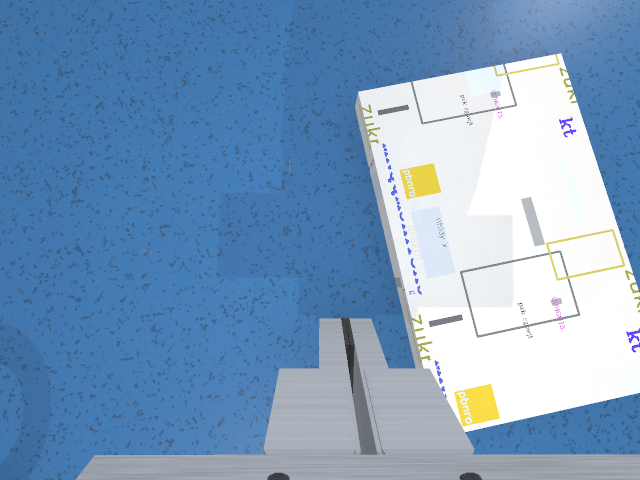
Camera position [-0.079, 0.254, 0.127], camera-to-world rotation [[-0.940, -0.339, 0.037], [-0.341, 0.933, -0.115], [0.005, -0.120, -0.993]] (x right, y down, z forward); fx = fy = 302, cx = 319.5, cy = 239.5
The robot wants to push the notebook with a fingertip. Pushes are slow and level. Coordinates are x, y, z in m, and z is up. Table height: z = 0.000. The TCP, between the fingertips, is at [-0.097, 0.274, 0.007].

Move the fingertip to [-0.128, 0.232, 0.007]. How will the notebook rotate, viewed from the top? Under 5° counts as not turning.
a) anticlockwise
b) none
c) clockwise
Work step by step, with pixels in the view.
The push goes from [344, 341] to [453, 267].
In the view, it goes mostly right.
The center of mass is at [496, 232].
The push's line passes through the center of mass.
Pushing right, through the center of mass, slides it with almost no turn.
Answer: b
